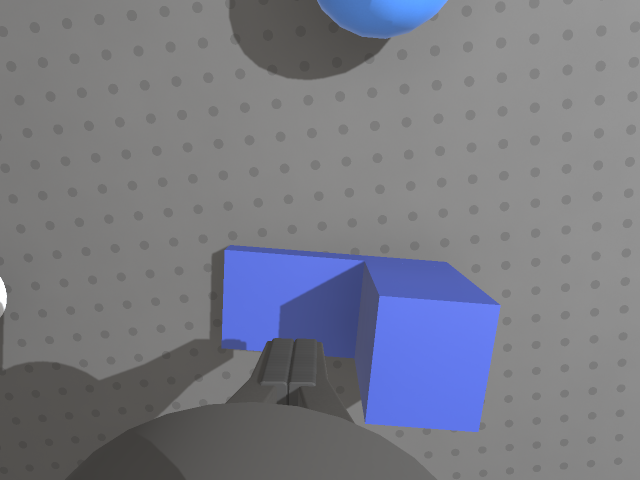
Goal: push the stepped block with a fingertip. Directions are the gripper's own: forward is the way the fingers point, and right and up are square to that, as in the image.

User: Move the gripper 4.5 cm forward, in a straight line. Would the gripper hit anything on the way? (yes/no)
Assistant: no

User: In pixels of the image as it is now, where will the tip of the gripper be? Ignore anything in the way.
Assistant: (300, 313)

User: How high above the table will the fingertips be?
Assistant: 2.1 cm
